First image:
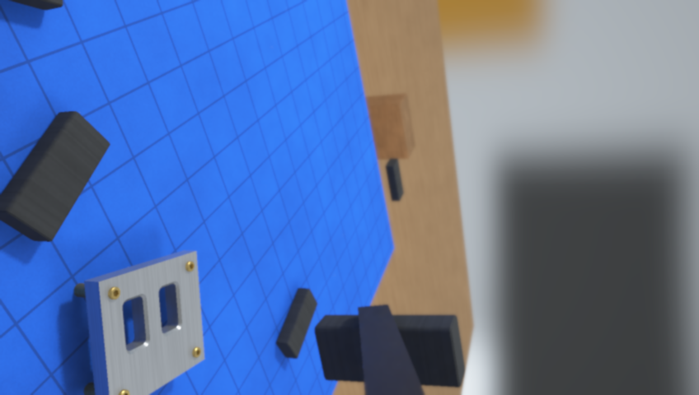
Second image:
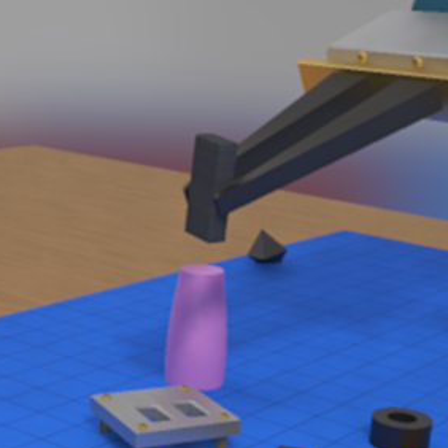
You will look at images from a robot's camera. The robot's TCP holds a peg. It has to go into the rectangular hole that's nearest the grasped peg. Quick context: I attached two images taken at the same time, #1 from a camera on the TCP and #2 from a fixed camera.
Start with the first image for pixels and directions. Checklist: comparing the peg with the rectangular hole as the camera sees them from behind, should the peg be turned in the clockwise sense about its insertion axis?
Yes
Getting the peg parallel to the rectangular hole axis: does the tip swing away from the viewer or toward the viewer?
toward
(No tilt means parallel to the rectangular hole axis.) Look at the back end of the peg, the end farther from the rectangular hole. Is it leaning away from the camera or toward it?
Toward it
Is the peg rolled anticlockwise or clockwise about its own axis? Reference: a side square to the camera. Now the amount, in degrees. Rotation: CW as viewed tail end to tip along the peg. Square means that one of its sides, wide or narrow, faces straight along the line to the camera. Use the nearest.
31 deg anticlockwise
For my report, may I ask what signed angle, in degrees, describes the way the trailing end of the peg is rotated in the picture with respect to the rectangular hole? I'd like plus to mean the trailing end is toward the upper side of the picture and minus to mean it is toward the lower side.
+5°
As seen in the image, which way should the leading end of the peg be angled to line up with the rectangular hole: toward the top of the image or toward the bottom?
top
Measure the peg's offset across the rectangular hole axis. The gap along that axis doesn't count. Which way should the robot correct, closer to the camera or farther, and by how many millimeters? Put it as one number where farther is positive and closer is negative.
+1 mm
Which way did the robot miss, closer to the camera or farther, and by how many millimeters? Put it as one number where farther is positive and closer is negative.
-1 mm
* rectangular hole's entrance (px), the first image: [136, 323]
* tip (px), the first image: [325, 347]
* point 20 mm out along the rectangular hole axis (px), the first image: [179, 328]
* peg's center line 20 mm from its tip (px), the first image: [385, 348]
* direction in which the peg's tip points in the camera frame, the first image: [-0.91, 0.10, 0.39]
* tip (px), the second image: [204, 236]
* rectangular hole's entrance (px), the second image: [190, 408]
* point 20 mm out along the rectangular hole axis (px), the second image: [193, 366]
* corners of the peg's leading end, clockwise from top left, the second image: [184, 231], [200, 229], [225, 241], [208, 243]
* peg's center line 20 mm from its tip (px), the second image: [210, 190]
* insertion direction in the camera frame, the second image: [-0.05, 0.93, 0.35]
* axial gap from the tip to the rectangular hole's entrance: 78 mm
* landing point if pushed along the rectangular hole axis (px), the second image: [192, 408]
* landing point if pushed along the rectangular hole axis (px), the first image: [134, 324]
